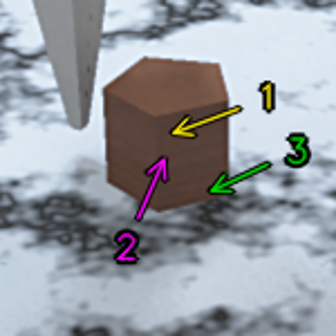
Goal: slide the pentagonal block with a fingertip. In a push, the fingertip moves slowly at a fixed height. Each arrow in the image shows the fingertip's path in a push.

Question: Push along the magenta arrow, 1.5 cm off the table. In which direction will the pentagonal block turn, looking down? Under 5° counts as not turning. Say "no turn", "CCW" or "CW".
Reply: no turn
